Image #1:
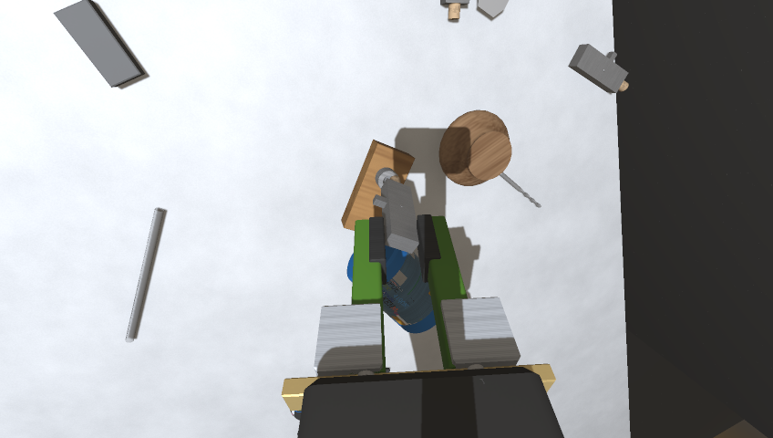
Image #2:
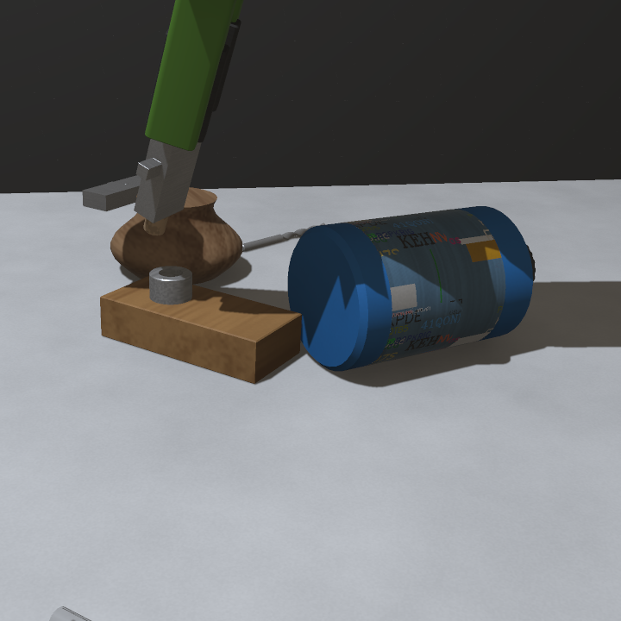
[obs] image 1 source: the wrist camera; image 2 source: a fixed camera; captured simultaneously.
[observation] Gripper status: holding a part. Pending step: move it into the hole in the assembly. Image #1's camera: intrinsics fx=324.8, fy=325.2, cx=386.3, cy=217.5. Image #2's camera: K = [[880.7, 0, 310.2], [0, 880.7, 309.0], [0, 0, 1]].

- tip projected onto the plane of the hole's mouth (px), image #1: x=388, y=173
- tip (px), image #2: x=153, y=229
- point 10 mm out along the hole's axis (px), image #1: x=392, y=186
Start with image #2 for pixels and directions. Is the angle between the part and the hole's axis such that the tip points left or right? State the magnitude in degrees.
13° left
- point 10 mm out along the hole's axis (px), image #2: x=170, y=246
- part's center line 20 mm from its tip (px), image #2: x=166, y=181
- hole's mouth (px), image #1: x=389, y=181
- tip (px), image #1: x=394, y=180
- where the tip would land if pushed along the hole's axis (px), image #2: x=154, y=271
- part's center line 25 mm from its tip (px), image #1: x=397, y=204
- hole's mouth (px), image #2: x=170, y=272
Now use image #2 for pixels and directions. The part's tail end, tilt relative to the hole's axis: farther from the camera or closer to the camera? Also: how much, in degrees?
16° closer
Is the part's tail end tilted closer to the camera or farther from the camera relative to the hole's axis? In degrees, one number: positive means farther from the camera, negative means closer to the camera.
-16
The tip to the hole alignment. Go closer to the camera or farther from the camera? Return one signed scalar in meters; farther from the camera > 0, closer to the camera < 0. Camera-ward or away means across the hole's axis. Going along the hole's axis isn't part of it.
-0.0010
